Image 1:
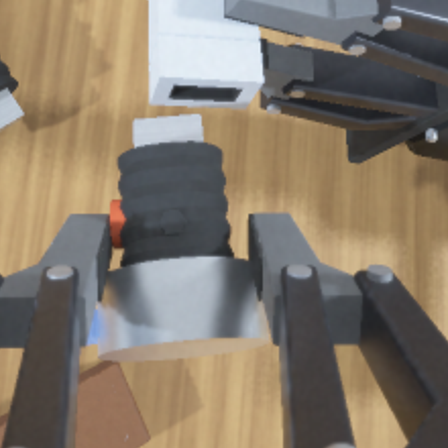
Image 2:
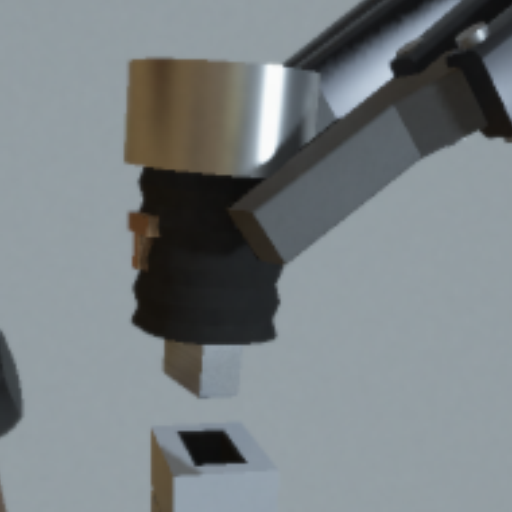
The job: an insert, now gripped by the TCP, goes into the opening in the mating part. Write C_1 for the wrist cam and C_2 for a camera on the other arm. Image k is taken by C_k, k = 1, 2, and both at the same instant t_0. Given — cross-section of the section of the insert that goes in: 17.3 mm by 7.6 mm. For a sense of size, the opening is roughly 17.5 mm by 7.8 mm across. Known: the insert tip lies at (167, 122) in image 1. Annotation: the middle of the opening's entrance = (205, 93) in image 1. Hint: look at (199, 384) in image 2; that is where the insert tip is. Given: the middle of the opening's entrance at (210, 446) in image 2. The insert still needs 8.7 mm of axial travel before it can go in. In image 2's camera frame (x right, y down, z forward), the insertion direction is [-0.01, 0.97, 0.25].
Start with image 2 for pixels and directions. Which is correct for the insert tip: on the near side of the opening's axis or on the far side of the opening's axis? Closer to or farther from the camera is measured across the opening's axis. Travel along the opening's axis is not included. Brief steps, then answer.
Image 2: tip at (199, 384), opening at (210, 446)
Image 1: tip at (167, 122), opening at (205, 93)
Let g be the gap along the axis, d the offset away from image 2's camera, and s the offset to the right in image 2
s ≈ -2.2 mm
In image 2 it looks 11.4 mm out along the axis: 0.95 g + 0.32 d = 11.4
In image 1 it looks -10.0 mm across the axis (right is positive): -0.91 d + 0.42 s = -10.0
Solving: g = 8.6 mm, d = 10.0 mm
Answer: Far side
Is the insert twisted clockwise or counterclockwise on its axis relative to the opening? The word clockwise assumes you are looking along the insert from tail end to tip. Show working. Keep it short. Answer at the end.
Across its tip, its midline runs from (181, 385) to (216, 383)
Matched to the opening, that would run from (179, 384) to (218, 385)
So it's rolled about 14° counterclockwise
Answer: Counterclockwise
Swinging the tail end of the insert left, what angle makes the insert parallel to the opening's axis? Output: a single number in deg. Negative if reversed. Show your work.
Tip at (199, 384)
50 mm back along its center line: (220, 103)
If it were straight, that would be at (201, 103)
The difference has a component of 18.7 px right
At about 5.84 px/mm, that's 18.7 / 5.84 = 3.2 mm
Its tail end leans asin(3.2 / 50) = 4° that way, so its tip points left
Answer: 4
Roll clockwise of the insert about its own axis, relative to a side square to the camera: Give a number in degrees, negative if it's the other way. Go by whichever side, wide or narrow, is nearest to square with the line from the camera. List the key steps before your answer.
Across its tip, its midline runs from (181, 385) to (216, 383)
Square to the camera, that would run from (179, 383) to (218, 386)
So it's rolled about 25° counterclockwise
Answer: -25
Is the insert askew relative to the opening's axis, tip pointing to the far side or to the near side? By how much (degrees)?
Far side, 1 degree
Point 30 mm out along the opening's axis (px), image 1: (210, 203)
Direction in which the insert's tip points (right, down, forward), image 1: [-0.09, -0.89, 0.45]
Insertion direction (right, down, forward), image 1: [-0.05, -0.91, 0.40]
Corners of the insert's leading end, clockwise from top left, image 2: (164, 373), (198, 372), (236, 396), (199, 398)
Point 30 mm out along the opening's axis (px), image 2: (212, 278)
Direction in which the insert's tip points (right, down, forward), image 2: [-0.08, 0.96, 0.27]
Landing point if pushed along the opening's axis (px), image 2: (198, 429)
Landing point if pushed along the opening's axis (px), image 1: (167, 92)
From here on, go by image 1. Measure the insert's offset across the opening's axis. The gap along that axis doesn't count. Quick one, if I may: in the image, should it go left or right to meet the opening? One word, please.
right
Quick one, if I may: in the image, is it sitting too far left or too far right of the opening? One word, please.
left
